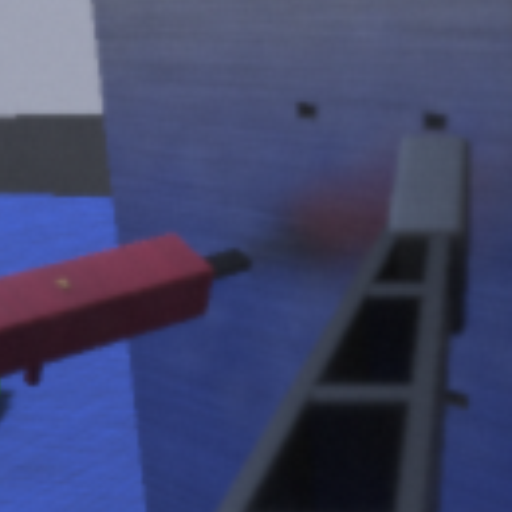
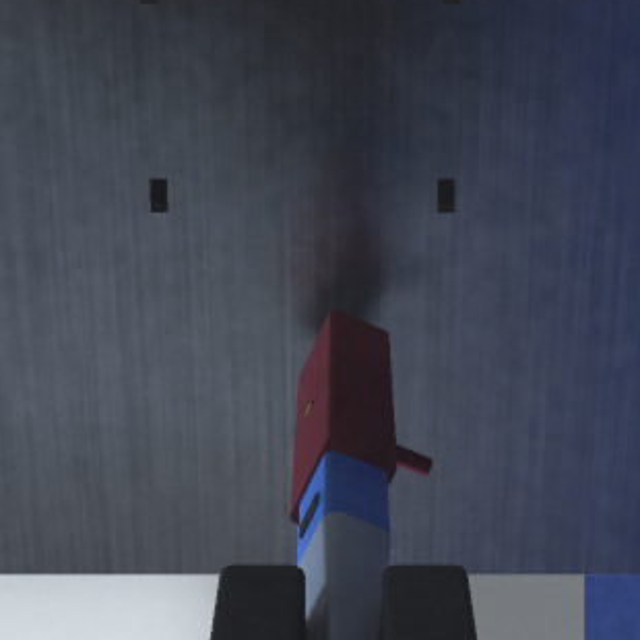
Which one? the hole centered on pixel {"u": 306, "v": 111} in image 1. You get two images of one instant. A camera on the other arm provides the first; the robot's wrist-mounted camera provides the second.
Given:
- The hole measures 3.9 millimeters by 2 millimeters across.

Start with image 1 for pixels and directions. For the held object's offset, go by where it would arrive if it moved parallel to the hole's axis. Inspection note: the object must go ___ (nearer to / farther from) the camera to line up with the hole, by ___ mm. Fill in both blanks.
Nearer to, 20.5 mm
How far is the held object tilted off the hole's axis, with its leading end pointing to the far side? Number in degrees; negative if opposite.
0
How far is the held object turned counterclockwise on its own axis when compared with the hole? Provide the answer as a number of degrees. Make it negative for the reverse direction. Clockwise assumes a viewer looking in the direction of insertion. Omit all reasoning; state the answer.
-24
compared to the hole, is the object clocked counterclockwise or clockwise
clockwise
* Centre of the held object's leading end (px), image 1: x=243, y=258
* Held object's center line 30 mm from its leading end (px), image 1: x=35, y=317
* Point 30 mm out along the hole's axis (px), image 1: x=88, y=153
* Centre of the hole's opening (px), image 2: x=158, y=195
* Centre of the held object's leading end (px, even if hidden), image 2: x=343, y=330
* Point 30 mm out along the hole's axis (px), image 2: x=129, y=283
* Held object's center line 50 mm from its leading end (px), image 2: x=343, y=525
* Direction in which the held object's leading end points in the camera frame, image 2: [0.00, -0.44, 0.90]
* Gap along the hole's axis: 0.01 cm
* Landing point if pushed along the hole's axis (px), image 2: x=343, y=330
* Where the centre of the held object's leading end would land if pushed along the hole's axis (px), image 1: x=244, y=258
